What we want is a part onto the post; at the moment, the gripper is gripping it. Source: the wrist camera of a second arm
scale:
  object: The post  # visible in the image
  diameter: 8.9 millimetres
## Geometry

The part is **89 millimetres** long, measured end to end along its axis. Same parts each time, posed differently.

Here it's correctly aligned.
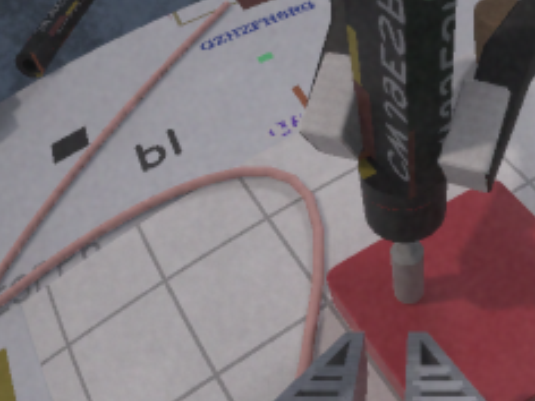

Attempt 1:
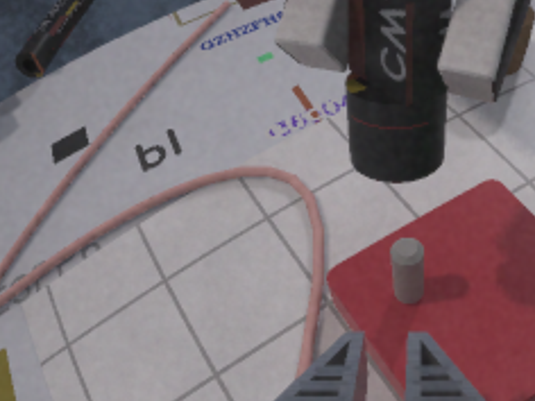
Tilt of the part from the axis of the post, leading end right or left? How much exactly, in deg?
Left, 2°
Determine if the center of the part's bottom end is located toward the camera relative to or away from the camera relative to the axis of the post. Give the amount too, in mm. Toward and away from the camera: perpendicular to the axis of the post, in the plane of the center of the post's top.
Toward, 1.8 mm
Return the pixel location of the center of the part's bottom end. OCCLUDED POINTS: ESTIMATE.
(397, 156)
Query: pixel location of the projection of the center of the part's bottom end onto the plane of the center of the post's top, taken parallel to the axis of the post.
(402, 253)

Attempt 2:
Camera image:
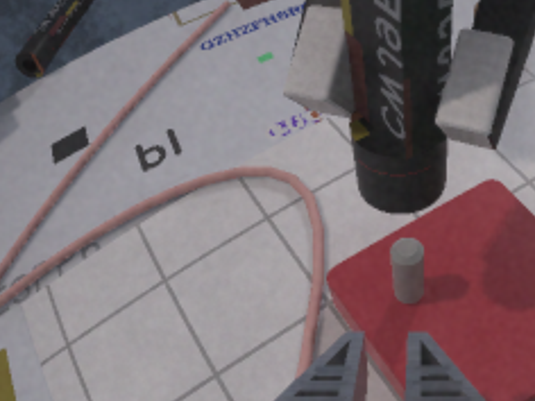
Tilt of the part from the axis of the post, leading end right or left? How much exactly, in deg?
0°
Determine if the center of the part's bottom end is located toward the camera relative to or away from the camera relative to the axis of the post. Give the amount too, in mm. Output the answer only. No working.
Toward, 1.2 mm
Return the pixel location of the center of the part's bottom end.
(401, 180)
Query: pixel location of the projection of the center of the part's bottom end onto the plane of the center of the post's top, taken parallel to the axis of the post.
(405, 251)
